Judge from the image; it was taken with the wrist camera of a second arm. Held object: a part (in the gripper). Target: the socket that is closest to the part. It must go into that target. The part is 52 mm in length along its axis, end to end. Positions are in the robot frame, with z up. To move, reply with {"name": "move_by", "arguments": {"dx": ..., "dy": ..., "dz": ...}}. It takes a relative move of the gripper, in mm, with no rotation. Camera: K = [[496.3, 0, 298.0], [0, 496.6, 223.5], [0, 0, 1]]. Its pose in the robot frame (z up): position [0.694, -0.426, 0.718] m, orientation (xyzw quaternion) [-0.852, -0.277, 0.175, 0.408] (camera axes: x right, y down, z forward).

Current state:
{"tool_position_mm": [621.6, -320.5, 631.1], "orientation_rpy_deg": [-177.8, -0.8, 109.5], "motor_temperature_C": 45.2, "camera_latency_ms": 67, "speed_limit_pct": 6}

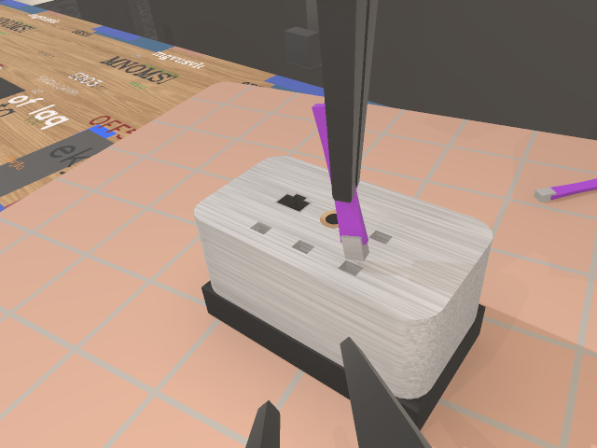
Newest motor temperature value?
45.2 C

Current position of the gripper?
[621.6, -320.5, 631.1]
